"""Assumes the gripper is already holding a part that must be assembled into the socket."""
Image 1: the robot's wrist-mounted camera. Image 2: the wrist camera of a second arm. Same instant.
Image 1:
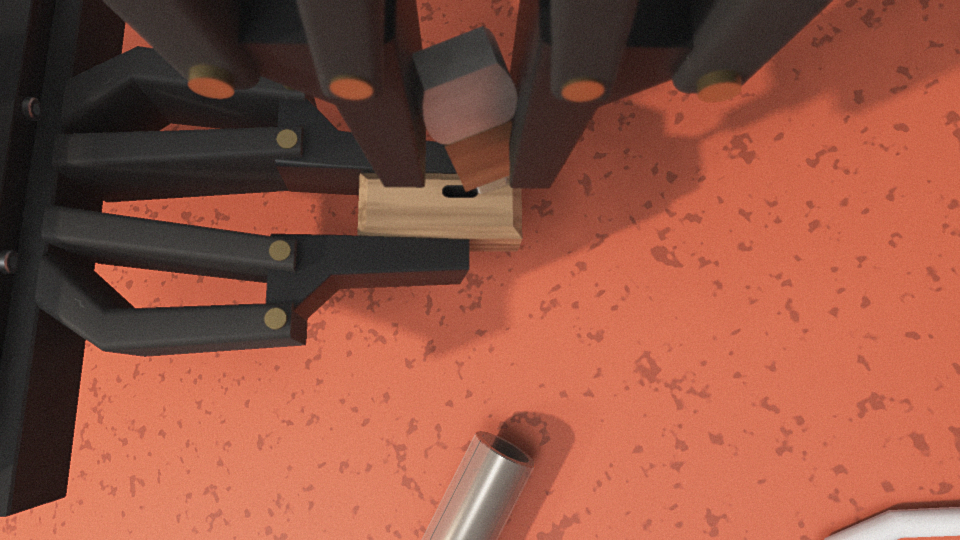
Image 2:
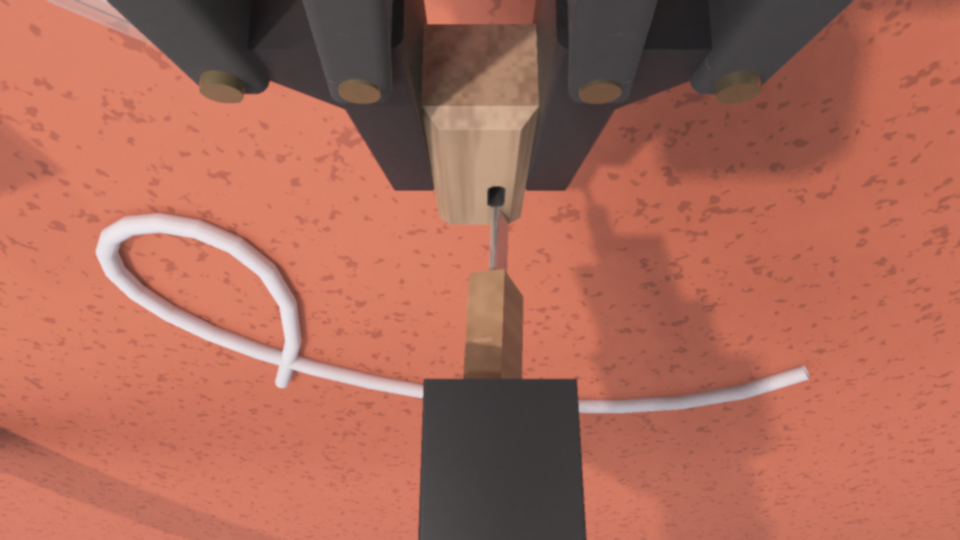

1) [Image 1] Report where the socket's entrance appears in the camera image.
[460, 191]
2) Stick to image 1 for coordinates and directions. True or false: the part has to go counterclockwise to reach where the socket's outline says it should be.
False.
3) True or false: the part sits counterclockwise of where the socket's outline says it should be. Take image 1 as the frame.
True.
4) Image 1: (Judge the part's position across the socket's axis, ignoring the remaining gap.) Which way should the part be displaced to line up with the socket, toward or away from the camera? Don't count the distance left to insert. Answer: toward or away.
toward
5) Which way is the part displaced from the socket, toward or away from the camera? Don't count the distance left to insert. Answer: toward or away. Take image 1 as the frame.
away
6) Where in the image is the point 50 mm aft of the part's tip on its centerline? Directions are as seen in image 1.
[465, 95]
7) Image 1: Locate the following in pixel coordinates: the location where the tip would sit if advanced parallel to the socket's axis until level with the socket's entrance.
[492, 187]
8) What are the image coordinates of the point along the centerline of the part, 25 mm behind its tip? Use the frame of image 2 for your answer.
[495, 346]
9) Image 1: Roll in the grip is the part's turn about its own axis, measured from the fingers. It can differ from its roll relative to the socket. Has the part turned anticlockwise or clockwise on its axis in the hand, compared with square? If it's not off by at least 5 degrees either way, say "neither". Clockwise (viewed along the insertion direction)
Anticlockwise
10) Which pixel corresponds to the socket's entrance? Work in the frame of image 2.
[496, 197]
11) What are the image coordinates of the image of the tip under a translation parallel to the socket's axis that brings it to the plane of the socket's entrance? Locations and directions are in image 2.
[500, 214]
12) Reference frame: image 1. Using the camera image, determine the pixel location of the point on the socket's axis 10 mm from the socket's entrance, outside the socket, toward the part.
[459, 176]
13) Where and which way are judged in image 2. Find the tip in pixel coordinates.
[500, 217]
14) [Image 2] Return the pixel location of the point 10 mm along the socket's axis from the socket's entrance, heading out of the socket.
[496, 251]
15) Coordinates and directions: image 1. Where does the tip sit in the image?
[492, 186]
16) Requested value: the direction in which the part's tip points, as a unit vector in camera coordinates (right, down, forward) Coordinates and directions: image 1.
[0.11, 0.15, 0.98]
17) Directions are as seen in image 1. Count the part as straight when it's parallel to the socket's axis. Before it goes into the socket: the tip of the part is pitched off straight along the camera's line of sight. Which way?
Away from the lens
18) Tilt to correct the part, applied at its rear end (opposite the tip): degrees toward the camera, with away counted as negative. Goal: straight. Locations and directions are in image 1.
-3°
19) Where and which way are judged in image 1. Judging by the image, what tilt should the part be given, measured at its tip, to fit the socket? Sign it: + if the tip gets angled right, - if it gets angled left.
-7°
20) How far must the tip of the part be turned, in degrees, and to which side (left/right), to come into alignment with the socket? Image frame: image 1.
7 degrees, left
